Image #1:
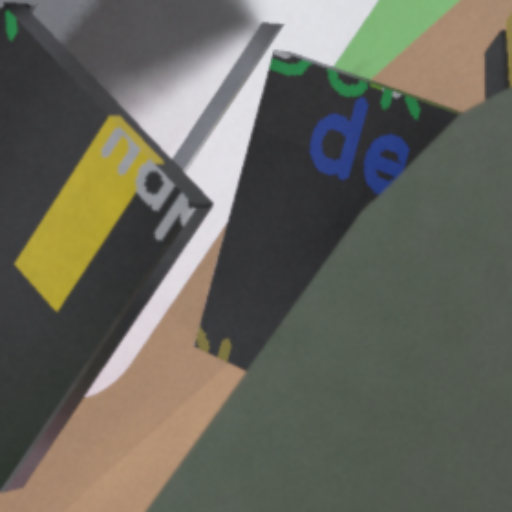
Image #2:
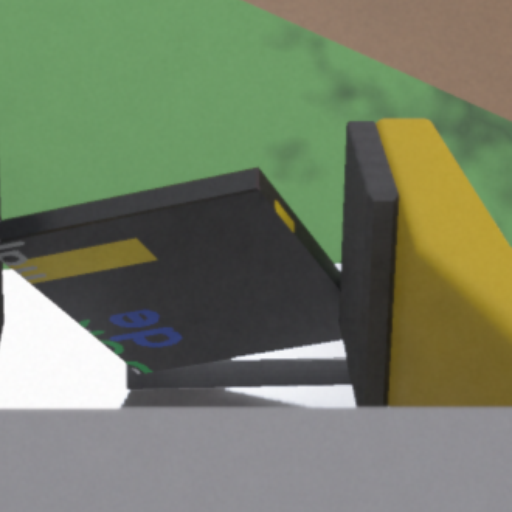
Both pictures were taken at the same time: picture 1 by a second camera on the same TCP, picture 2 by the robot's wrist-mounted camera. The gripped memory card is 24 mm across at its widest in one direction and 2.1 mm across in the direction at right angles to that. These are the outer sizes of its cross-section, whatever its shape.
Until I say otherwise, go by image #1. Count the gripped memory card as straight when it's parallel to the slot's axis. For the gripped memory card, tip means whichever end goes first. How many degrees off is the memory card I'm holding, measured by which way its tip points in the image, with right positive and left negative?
-18.6°

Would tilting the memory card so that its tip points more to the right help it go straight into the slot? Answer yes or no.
yes

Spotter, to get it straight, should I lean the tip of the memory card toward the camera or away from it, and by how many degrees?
Toward the camera, 13.8°

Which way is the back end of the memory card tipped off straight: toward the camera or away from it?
The back end is tipped toward the camera.
